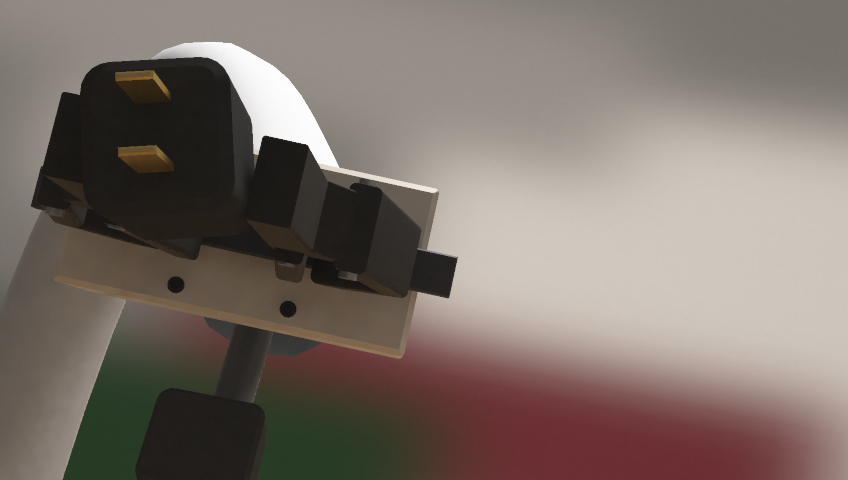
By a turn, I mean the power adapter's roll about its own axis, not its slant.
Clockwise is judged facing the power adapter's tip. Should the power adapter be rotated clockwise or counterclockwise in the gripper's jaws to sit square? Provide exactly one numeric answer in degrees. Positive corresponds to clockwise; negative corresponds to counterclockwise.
+15.9
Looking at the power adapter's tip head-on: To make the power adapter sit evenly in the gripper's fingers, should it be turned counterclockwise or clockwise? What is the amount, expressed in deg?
clockwise, 15.9°
